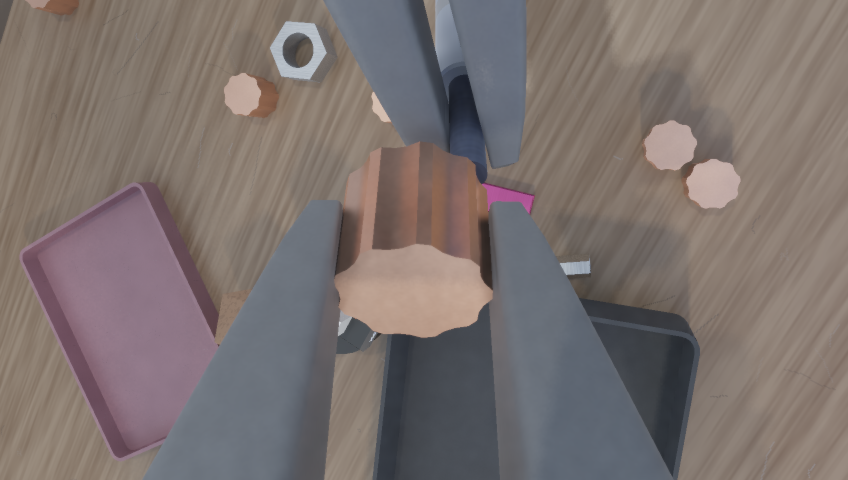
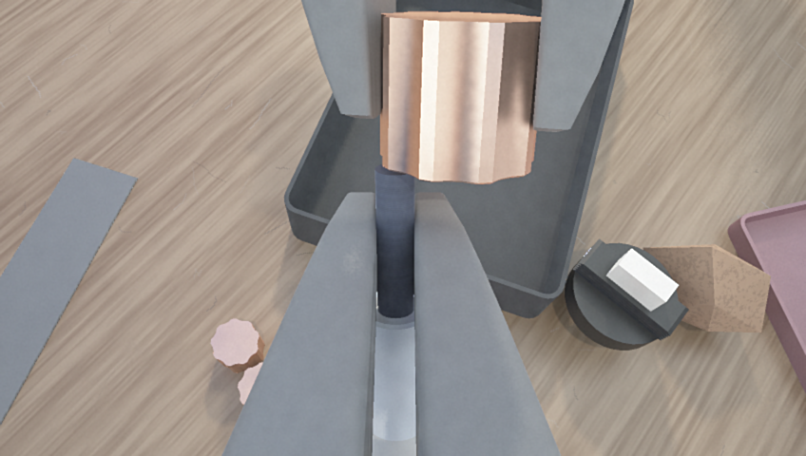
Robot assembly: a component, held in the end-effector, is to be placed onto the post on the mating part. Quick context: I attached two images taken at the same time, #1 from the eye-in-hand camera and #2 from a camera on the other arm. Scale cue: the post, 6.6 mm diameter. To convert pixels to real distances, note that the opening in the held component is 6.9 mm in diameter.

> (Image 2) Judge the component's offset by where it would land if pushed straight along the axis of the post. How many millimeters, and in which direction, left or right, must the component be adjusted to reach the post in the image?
10.0 mm, left
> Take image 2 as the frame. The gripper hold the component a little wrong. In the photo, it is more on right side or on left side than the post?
Right side
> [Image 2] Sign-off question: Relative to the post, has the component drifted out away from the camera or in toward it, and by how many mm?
Out away from the camera, 1.1 mm
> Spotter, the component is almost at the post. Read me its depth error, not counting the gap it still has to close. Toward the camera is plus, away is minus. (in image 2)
-1.1 mm
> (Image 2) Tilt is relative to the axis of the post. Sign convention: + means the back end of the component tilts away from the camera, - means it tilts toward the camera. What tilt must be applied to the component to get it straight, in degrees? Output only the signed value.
-2
